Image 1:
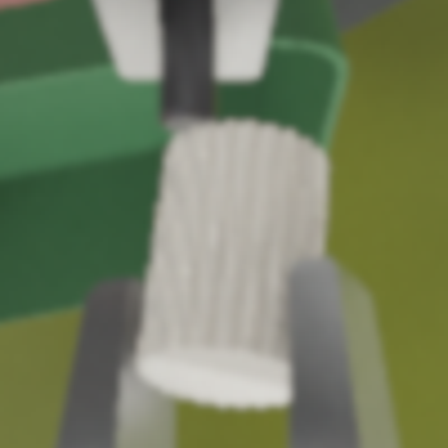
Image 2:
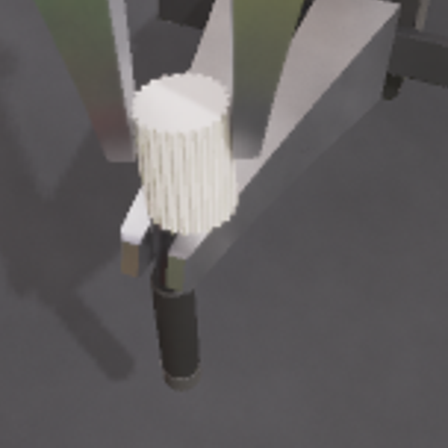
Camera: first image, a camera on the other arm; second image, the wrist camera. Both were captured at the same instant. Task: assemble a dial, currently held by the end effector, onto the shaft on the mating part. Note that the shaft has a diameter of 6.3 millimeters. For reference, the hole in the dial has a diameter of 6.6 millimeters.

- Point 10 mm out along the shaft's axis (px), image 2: (159, 166)
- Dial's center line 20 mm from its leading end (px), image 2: (182, 117)
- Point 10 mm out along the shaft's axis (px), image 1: (185, 217)
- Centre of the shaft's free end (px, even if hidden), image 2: (163, 199)
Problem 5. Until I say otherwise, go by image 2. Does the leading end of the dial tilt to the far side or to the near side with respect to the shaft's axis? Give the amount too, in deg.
Near side, 9.2°
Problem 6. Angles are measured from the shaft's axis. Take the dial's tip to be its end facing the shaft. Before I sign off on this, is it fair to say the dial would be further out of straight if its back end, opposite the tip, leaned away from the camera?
Yes
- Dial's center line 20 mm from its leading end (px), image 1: (227, 344)
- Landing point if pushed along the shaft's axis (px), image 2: (192, 213)
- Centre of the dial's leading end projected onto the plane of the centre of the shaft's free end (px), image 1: (247, 129)
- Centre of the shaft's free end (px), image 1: (187, 125)
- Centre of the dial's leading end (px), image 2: (191, 201)
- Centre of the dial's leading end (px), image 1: (247, 160)
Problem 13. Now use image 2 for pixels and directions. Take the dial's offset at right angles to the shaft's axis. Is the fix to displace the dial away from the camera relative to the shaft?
Yes
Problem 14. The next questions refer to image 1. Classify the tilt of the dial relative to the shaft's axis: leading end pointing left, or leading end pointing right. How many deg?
Right, 5.9°
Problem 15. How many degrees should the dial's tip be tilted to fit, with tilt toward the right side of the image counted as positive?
-5.9°
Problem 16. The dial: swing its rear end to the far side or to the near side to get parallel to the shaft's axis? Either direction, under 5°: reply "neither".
Far side
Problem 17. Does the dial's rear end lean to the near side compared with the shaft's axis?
Yes
